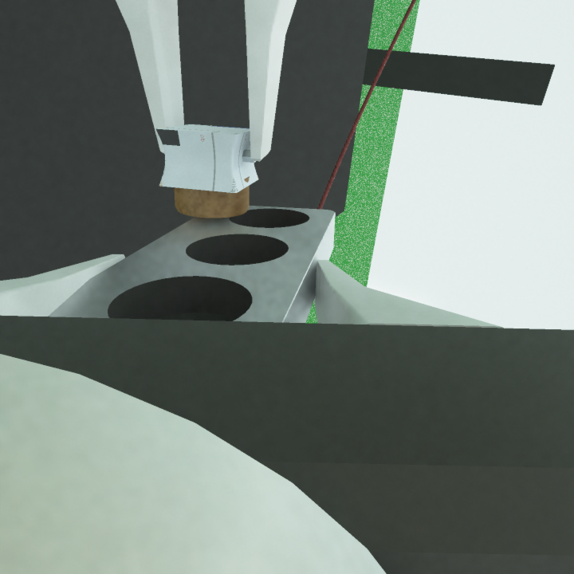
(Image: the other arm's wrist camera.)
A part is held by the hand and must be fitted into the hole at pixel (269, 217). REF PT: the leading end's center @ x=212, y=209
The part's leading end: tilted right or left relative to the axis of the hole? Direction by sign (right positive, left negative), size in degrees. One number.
-2
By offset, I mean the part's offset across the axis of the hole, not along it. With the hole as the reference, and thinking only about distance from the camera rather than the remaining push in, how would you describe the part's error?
Further from the camera than the target
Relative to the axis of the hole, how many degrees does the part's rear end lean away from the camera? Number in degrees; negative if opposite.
-1
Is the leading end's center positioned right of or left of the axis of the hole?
Left
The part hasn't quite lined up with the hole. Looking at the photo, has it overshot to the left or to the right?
It has overshot to the left.
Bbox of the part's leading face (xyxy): [177, 201, 246, 218]
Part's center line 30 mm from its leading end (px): x=211, y=133
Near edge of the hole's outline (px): x=272, y=227
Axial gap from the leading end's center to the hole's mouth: 2.8 mm
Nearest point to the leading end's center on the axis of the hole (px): x=269, y=210
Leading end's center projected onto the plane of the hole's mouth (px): x=213, y=215
